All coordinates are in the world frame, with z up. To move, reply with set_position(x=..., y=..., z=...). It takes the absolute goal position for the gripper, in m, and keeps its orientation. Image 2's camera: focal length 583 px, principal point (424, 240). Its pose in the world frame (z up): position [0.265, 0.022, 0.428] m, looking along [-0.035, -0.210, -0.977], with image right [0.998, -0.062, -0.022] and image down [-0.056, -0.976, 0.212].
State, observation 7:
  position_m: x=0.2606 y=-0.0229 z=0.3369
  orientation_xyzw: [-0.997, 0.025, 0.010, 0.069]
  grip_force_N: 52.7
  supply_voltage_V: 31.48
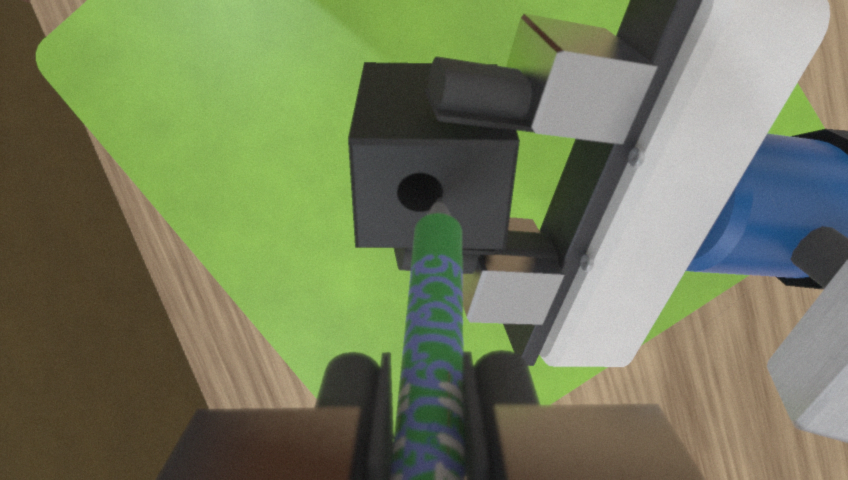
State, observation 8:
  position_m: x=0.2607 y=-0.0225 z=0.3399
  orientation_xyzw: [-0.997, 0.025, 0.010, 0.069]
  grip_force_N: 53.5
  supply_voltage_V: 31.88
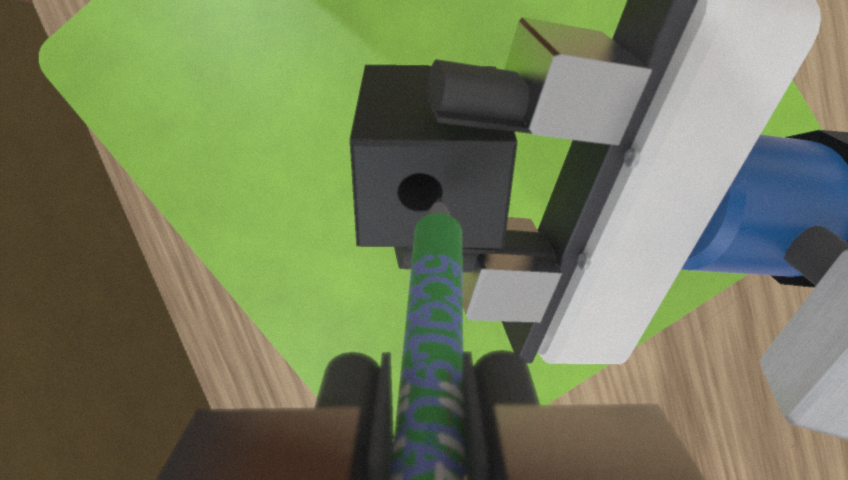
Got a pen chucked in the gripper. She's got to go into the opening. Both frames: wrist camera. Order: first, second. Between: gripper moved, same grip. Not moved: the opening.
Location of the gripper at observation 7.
x=0.2606 y=-0.0229 z=0.3369
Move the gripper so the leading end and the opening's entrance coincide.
set_position(x=0.2558, y=-0.0209, z=0.3366)
